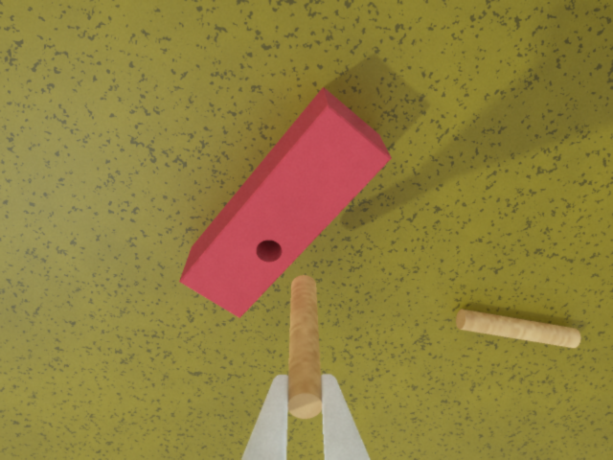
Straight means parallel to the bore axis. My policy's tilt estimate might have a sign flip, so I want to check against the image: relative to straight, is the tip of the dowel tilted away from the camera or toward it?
The tip is tilted away from the camera.
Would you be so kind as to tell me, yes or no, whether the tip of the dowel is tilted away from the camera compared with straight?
Yes
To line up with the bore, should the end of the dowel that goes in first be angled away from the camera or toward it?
toward
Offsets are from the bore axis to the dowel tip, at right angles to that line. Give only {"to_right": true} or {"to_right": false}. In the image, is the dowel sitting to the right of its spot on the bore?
{"to_right": true}
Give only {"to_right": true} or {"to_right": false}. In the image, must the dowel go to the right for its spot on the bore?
{"to_right": false}
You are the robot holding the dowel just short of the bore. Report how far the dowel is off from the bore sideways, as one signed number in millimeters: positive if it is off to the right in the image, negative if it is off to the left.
+14 mm
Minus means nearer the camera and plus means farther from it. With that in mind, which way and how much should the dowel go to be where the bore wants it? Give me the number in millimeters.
-13 mm
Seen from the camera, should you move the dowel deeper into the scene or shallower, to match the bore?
Shallower
